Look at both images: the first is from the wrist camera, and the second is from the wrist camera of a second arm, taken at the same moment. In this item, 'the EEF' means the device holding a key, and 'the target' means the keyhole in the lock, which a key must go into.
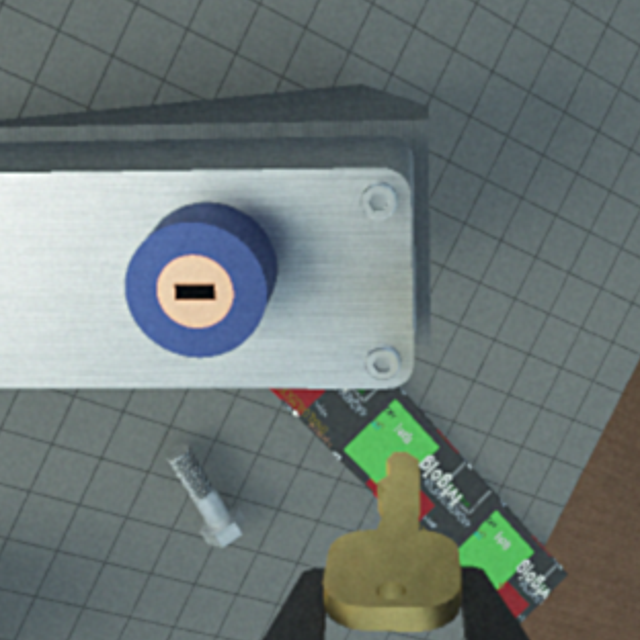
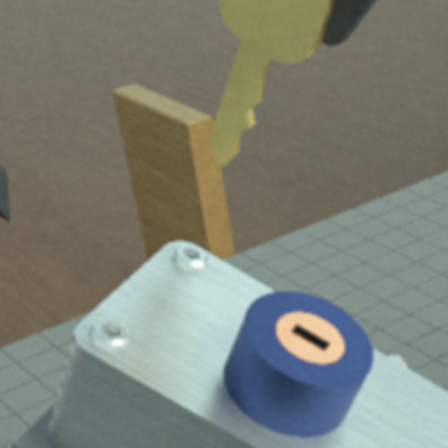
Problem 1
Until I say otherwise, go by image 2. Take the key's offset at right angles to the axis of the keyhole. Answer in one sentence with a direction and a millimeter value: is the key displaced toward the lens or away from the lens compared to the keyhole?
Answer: It is displaced 35.6 mm away from the lens.
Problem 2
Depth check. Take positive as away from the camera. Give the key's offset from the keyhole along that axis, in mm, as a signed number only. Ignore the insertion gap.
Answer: +35.6
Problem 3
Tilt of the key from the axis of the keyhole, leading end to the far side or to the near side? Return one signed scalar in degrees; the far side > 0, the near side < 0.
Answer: 0.0
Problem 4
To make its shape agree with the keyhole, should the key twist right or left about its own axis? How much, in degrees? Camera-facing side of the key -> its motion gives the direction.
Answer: 0.0°
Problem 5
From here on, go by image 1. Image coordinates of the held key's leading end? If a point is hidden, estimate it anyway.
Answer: [400, 458]
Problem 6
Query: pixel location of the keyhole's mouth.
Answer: [195, 291]
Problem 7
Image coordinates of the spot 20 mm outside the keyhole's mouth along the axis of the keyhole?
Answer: [167, 336]
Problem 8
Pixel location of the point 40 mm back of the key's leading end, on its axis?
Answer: [391, 601]
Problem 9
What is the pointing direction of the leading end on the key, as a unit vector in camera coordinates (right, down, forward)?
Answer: [0.07, -0.29, 0.95]
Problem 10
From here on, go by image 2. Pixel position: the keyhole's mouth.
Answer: [310, 337]
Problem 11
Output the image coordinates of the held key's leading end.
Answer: [222, 160]
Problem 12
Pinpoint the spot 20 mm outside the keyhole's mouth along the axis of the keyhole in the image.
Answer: [350, 252]
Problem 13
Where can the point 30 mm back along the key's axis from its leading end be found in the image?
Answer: [269, 22]
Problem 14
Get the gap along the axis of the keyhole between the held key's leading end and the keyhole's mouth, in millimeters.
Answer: 3.9 mm
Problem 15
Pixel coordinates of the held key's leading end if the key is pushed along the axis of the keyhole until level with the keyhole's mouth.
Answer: [216, 177]
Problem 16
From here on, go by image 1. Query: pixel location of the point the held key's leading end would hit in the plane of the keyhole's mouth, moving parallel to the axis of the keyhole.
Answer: [400, 447]
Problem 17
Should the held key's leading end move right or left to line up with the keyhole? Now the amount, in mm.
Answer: left, 40.9 mm
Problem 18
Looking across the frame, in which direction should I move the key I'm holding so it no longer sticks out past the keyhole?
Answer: To the left.
